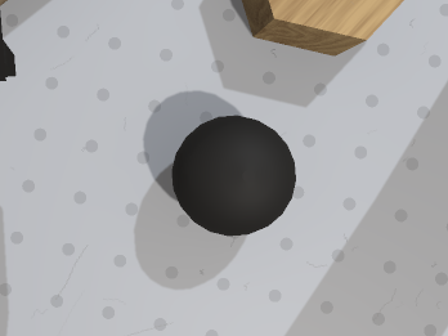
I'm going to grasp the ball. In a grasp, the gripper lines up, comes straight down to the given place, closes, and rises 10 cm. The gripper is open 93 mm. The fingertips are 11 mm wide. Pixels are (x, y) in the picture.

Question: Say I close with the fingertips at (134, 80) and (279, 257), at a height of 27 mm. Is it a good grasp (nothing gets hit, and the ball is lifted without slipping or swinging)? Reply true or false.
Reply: true
